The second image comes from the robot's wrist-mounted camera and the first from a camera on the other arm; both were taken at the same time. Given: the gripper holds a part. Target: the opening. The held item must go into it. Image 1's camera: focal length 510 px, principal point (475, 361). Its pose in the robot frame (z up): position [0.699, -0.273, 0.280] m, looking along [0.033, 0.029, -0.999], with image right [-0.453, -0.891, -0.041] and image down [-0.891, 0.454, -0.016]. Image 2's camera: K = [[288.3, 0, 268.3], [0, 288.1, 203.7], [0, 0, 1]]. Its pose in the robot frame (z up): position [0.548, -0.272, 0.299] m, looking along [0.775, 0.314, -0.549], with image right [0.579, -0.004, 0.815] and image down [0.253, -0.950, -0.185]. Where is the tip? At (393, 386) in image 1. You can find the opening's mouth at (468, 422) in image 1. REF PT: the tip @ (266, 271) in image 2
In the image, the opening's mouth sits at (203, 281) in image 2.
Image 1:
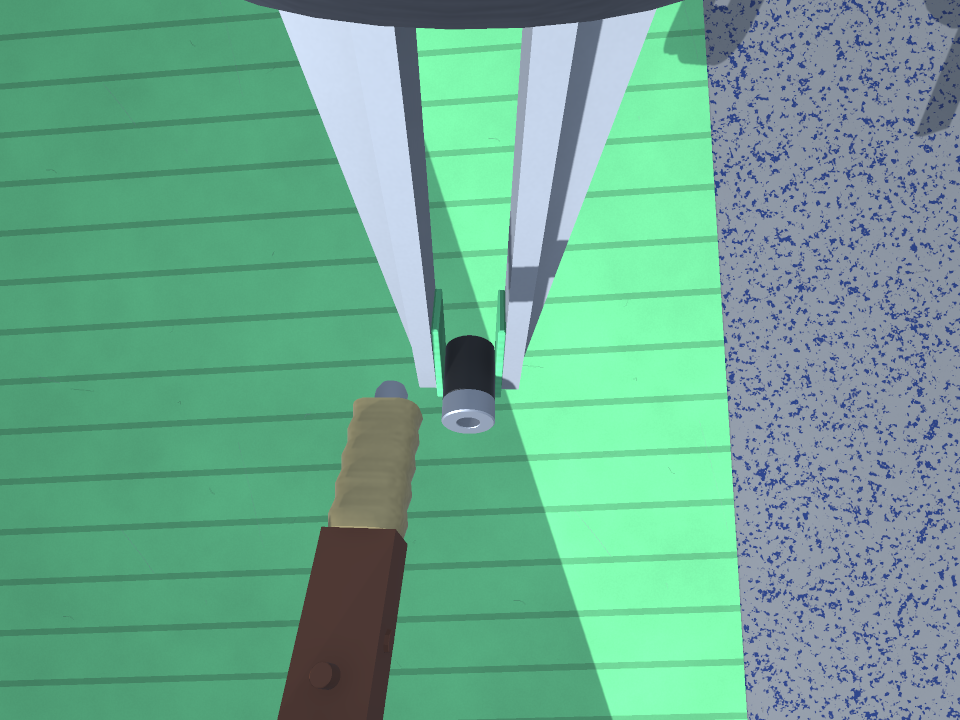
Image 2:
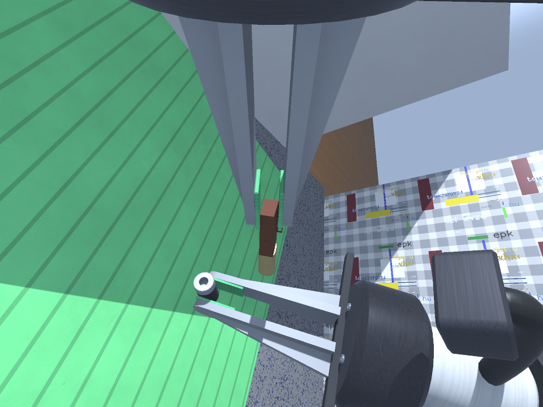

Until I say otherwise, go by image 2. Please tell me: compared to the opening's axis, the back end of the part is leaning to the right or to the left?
right
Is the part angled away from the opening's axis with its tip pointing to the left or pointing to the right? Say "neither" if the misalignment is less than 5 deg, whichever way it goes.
neither
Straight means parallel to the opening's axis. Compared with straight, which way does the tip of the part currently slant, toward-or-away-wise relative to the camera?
Toward the camera
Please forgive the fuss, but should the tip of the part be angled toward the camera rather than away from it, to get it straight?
No
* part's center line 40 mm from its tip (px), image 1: (348, 628)
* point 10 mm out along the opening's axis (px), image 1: (467, 458)
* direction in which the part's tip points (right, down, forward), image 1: [0.07, -0.82, 0.56]
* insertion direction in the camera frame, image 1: [0.02, -0.84, 0.54]
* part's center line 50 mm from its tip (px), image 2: (269, 223)
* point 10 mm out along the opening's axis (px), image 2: (200, 274)
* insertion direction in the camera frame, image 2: [0.01, 0.65, 0.76]
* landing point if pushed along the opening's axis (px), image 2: (266, 280)
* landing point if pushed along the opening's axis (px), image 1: (399, 330)
